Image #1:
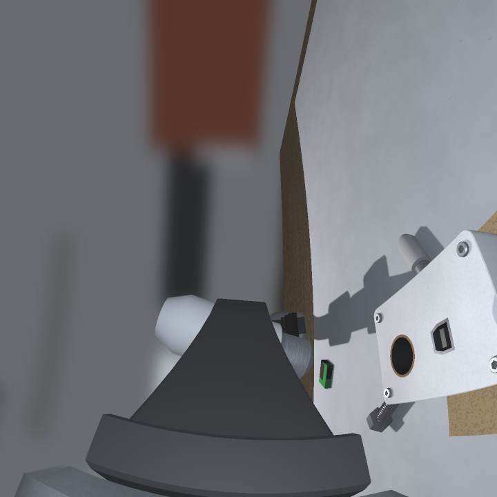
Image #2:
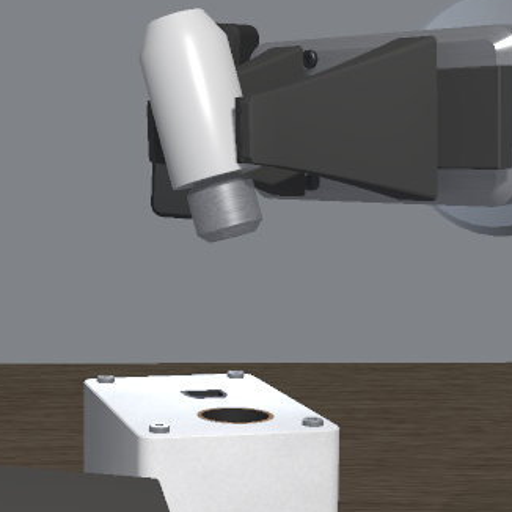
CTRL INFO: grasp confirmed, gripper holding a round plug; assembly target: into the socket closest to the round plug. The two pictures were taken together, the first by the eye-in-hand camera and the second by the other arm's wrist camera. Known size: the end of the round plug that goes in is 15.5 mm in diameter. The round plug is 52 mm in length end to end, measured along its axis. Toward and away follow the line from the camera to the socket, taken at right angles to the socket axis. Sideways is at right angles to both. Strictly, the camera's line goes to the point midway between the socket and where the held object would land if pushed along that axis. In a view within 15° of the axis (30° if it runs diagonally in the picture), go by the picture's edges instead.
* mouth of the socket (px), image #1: [401, 356]
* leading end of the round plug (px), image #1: [306, 361]
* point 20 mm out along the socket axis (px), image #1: [359, 360]
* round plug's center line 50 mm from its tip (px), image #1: [167, 318]
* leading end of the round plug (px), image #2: [232, 237]
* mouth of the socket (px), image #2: [235, 415]
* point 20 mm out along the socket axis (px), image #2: [236, 330]
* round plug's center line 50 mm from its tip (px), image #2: [177, 27]
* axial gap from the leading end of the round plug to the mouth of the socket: 41.5 mm
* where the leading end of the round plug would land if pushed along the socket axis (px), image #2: [230, 414]
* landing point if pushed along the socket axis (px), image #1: [403, 353]
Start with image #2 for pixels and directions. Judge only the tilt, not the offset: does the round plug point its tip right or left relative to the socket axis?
right
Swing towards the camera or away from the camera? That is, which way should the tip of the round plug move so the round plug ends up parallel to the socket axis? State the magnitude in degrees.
away, 6°
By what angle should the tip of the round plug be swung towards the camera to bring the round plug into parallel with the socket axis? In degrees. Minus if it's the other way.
-6
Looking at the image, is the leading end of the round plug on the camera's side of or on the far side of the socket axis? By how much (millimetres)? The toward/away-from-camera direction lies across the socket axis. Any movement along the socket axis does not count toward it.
far side, 1.1 mm
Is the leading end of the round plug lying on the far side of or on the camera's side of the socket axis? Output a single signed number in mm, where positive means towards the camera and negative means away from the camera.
-1.1
